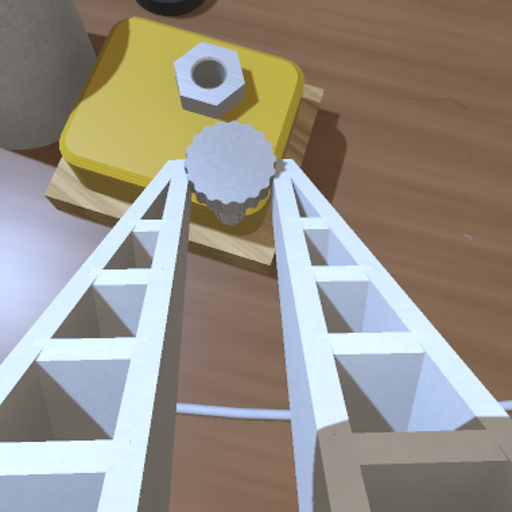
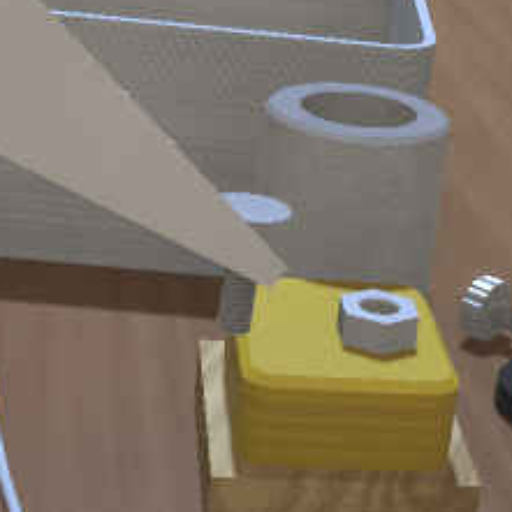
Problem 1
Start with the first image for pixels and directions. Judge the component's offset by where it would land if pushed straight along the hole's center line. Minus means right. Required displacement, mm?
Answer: 3 mm
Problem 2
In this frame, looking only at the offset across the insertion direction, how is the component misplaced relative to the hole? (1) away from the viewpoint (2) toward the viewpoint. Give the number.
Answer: 2
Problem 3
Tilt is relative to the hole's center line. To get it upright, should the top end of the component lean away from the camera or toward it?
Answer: toward
